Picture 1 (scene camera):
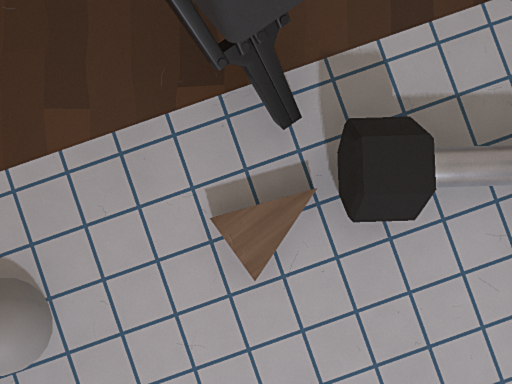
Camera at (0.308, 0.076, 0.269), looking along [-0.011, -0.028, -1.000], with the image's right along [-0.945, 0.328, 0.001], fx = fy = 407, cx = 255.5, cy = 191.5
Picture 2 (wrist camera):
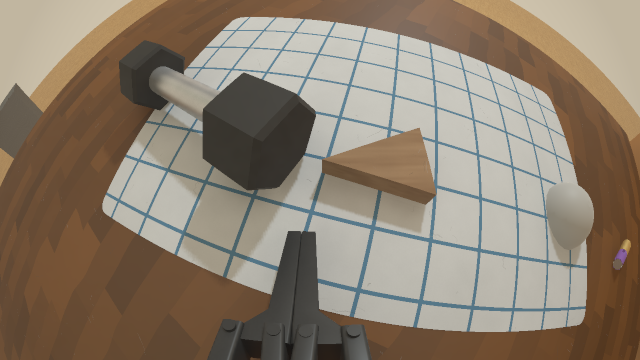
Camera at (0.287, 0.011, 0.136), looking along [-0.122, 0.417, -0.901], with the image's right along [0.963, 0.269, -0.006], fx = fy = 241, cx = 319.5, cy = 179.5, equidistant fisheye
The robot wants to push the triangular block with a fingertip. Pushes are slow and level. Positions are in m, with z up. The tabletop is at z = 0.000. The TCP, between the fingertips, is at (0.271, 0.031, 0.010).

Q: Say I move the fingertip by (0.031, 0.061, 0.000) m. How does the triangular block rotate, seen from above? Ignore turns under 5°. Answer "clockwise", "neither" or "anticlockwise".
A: clockwise

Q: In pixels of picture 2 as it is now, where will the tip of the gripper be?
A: (380, 159)

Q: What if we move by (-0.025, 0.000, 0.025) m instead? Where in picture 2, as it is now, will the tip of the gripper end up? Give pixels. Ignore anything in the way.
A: (245, 215)
